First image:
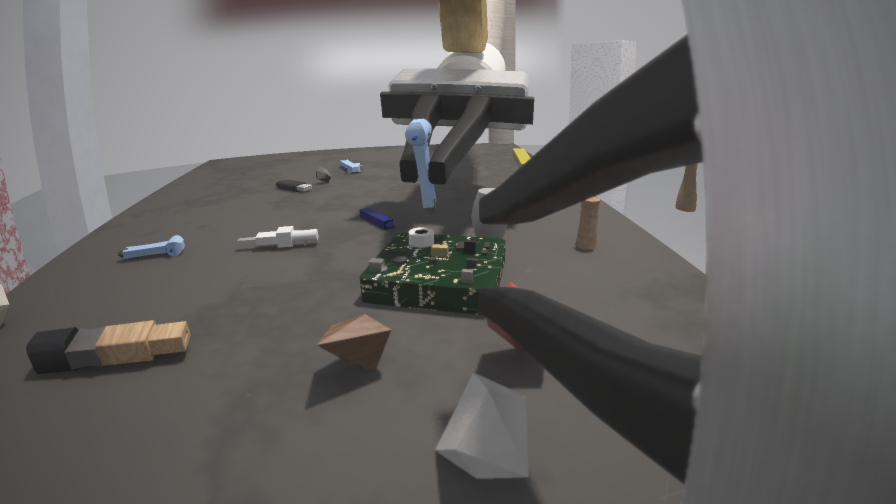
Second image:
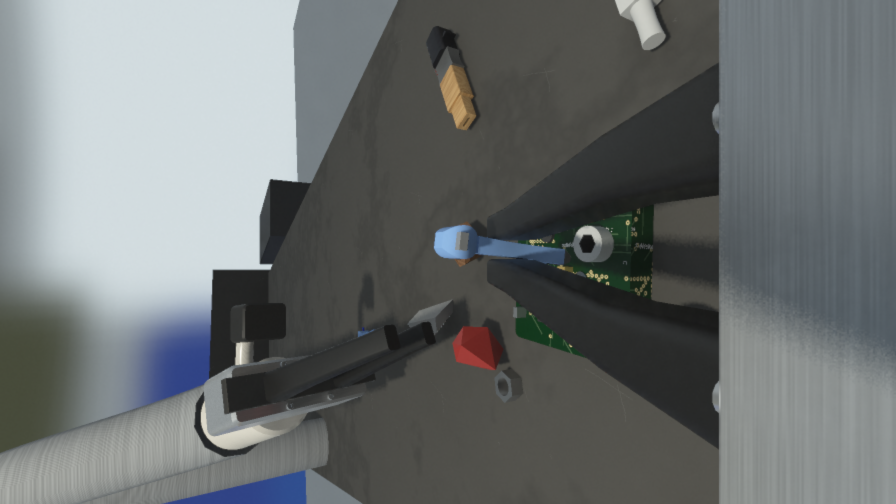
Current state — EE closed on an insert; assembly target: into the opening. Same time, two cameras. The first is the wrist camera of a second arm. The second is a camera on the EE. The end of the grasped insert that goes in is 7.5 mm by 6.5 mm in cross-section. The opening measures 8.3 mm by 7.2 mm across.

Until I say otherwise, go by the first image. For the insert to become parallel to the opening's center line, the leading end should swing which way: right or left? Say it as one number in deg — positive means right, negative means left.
-7

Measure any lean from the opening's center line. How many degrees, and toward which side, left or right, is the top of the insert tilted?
7 degrees, left

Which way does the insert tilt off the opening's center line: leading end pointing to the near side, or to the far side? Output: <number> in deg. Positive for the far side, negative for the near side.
+6

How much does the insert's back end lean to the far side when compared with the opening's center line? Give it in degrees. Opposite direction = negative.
-6

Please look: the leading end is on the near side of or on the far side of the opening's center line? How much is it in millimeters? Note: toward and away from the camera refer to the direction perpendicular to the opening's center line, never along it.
0.8 mm to the near side

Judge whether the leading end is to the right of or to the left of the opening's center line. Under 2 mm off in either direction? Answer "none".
right
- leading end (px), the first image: (431, 213)
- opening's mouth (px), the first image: (421, 231)
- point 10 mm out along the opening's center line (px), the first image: (420, 216)
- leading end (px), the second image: (568, 258)
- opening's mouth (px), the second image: (587, 243)
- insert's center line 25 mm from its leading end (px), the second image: (517, 251)
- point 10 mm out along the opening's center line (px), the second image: (570, 243)
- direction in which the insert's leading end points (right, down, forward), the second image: [0.91, 0.13, 0.40]
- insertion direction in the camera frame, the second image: [0.86, 0.03, 0.51]
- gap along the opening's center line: 11.7 mm
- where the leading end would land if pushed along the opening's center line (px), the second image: (588, 258)
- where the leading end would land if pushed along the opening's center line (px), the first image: (431, 231)
